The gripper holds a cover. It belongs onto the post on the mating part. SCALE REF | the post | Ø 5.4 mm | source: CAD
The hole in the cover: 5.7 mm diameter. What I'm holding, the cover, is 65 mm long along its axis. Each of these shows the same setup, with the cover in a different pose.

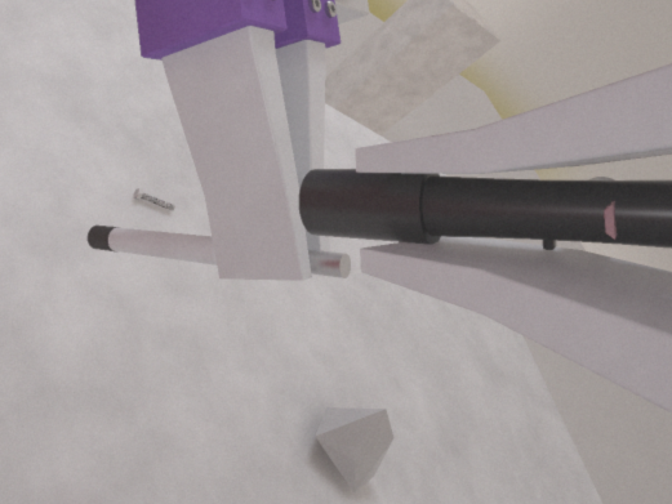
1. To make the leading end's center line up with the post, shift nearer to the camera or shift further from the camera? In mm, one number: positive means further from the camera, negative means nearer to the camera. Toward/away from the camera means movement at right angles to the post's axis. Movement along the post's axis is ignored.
19.0
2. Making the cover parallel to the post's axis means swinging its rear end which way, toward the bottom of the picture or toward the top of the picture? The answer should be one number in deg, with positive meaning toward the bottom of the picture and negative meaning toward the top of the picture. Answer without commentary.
0
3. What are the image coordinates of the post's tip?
(345, 265)

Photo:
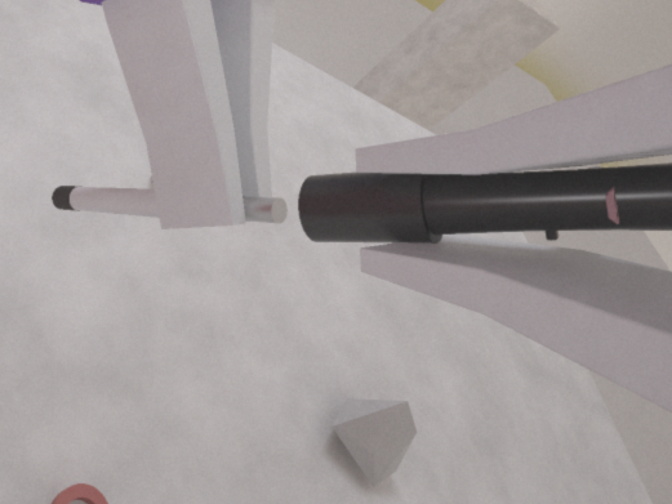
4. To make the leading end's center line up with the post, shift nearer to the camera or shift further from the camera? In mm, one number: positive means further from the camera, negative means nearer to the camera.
1.3
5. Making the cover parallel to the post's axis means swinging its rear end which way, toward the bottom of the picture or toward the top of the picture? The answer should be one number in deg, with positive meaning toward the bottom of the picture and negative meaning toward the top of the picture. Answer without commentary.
5
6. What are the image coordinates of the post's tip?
(279, 210)

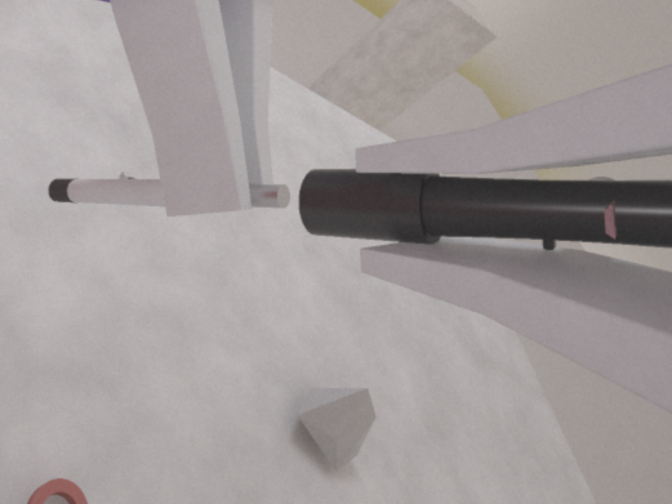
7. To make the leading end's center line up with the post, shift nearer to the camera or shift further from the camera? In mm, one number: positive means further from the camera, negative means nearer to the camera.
9.5
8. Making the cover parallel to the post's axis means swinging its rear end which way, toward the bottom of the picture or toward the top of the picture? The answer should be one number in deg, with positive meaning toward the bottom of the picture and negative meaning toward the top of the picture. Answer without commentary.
0
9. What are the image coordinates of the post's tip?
(283, 196)

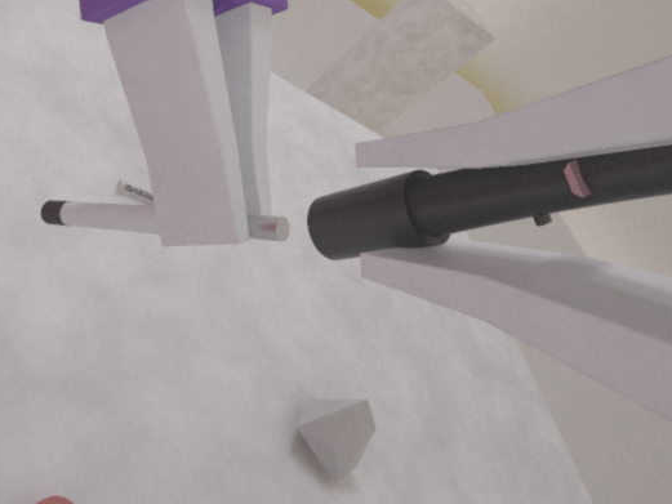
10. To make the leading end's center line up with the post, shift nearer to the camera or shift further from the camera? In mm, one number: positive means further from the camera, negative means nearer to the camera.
1.4
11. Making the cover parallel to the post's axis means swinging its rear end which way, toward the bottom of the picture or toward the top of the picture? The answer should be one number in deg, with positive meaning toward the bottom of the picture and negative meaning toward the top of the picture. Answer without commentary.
12
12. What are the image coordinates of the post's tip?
(283, 229)

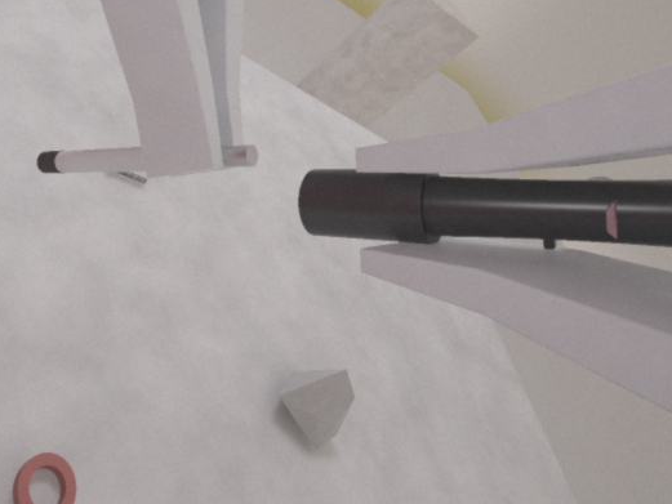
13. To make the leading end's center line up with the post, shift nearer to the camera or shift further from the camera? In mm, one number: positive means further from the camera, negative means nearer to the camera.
15.5
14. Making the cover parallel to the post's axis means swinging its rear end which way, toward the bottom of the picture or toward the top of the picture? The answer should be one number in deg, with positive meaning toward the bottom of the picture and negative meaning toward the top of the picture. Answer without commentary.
0
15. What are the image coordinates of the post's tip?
(252, 155)

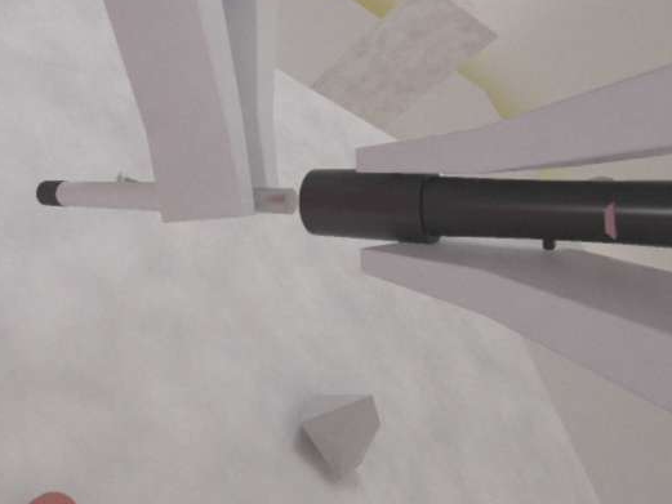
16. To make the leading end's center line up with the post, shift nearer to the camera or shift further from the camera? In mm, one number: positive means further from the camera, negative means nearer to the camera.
0.0
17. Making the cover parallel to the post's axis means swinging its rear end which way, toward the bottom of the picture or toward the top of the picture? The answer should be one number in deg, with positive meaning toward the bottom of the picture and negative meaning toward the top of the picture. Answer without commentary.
0
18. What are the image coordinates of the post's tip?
(291, 201)

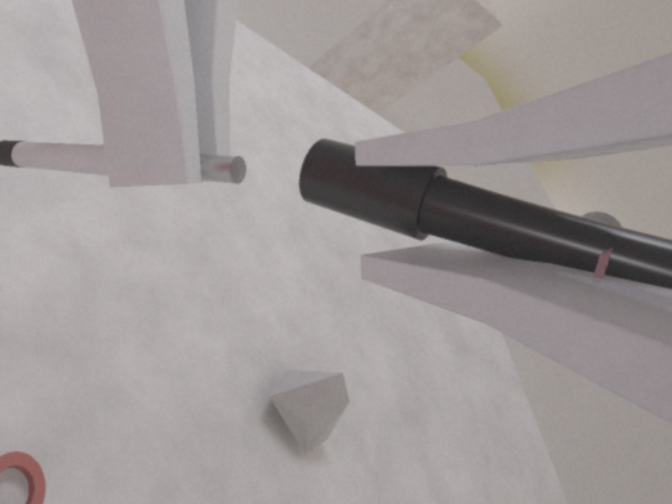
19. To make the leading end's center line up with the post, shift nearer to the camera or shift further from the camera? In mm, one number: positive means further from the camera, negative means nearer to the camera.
-11.2
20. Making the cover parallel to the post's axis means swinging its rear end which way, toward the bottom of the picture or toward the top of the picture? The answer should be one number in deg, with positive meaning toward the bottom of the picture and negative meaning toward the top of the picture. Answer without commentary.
-12
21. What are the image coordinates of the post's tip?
(238, 170)

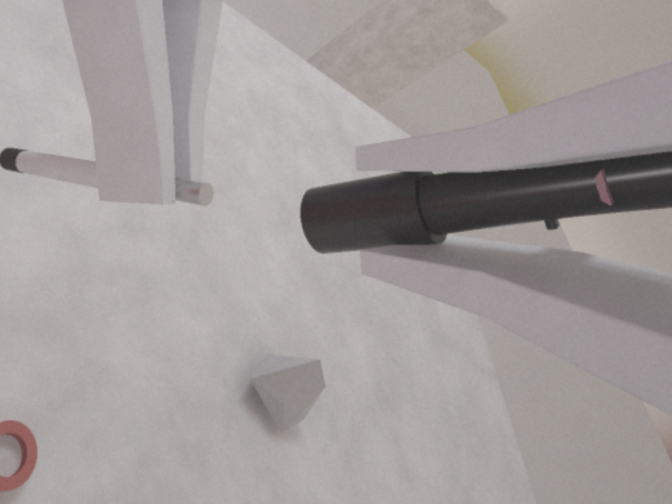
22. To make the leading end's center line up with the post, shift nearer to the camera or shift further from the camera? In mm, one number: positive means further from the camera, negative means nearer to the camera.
-0.5
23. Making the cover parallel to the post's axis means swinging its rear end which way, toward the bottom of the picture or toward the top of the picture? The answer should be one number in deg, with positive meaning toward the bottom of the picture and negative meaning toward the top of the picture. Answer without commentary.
16
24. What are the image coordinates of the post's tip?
(206, 194)
